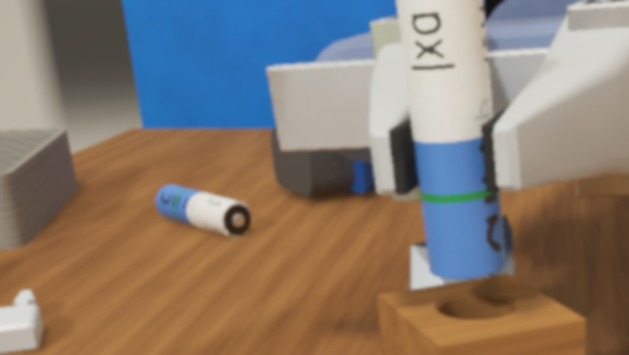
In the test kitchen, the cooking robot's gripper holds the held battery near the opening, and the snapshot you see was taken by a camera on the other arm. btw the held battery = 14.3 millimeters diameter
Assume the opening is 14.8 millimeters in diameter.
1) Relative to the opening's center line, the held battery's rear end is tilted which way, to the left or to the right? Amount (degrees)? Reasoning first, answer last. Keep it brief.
Bottom at (467, 268)
30 mm back along its center line: (450, 102)
If it were straight, that would be at (463, 101)
The difference has a component of 13.3 px to the left
At about 5.77 px/mm, that's 13.3 / 5.77 = 2.3 mm
Its rear end leans asin(2.3 / 30) = 4° that way, so its bottom points to the right
Answer: Left, 4°
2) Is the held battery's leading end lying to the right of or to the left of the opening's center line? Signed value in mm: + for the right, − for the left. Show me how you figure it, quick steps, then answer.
Bottom at (467, 268), opening at (476, 305)
Gap along the axis ≈ 8.4 mm
Pushed straight in, it lands at (468, 311)
Its miss has a component of 8.2 px to the left
Scale that way ≈ 5.23 px/mm
Offset = 8.2 / 5.23 = 1.6 mm
Answer: -1.6
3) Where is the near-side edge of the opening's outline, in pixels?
(477, 318)
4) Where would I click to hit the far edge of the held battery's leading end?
(467, 257)
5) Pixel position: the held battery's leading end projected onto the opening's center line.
(476, 263)
